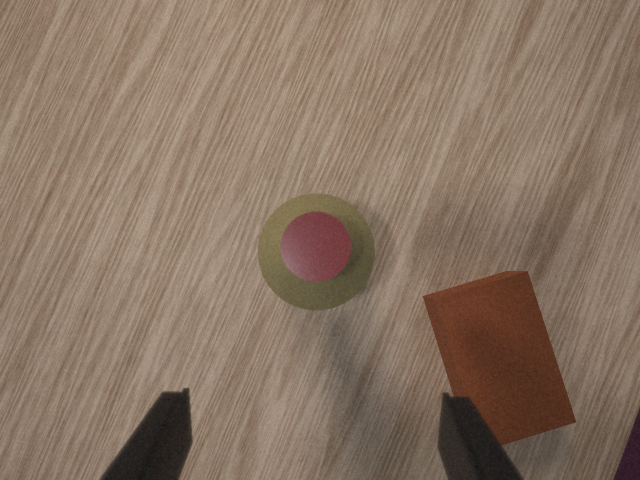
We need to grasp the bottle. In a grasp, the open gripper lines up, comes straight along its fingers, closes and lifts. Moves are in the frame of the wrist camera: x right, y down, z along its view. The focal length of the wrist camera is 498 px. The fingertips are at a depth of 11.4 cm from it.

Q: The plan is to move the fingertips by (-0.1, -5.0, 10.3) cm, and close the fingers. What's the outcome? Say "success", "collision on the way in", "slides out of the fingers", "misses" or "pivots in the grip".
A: success

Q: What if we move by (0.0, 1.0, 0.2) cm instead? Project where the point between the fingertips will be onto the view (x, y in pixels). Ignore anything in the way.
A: (314, 459)

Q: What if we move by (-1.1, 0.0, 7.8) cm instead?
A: (288, 345)

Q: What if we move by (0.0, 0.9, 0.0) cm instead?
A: (315, 454)

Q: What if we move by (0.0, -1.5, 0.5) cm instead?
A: (315, 345)

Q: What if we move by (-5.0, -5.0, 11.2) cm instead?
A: (208, 219)
